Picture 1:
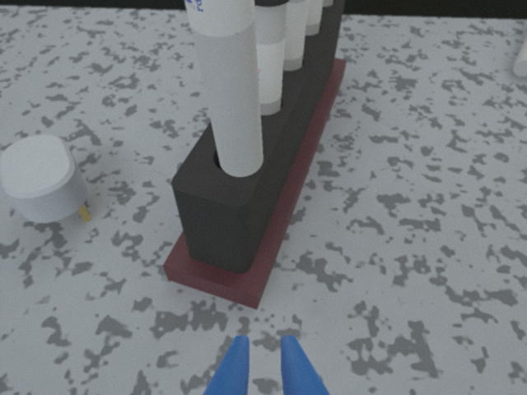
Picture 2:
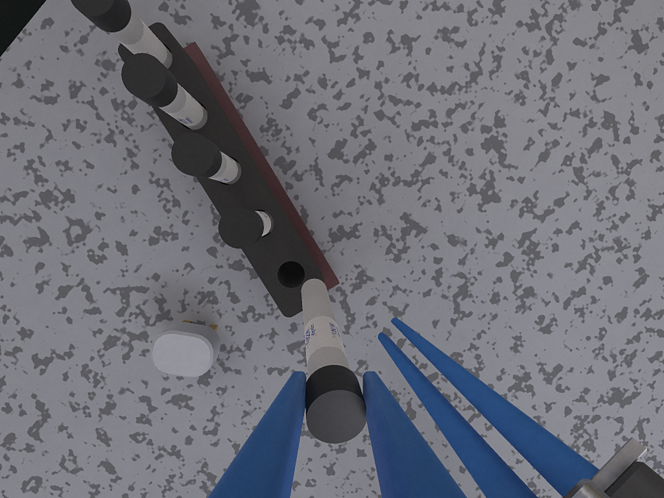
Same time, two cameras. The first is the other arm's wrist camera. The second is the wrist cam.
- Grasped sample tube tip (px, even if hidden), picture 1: (241, 160)
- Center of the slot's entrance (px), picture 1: (234, 157)
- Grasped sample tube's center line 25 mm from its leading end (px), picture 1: (234, 111)
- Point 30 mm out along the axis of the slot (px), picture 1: (230, 96)
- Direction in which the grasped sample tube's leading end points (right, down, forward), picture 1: [0.04, 0.52, 0.85]
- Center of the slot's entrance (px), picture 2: (291, 274)
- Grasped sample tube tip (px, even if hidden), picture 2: (313, 290)
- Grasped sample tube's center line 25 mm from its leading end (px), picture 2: (316, 305)
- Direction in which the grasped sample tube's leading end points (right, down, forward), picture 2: [-0.11, -0.23, 0.97]
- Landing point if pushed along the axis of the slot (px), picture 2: (313, 285)
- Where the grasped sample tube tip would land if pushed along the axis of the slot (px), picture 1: (242, 186)
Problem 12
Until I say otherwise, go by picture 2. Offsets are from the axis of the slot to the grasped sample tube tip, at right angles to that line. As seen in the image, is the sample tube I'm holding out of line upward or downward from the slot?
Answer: downward
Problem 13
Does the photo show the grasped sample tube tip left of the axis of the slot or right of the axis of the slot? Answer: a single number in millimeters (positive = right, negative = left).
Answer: +14.7
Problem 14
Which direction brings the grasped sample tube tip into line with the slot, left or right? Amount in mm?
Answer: 14.7 mm left
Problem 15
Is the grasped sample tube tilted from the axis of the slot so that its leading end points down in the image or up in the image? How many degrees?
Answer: 7° up
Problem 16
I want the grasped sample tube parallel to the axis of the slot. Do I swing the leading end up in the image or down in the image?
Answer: Down
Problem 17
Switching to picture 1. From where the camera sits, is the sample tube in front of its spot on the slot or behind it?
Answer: in front
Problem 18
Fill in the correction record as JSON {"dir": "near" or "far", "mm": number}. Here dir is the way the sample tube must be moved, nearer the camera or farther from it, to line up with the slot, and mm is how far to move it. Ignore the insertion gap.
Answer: {"dir": "far", "mm": 16.2}
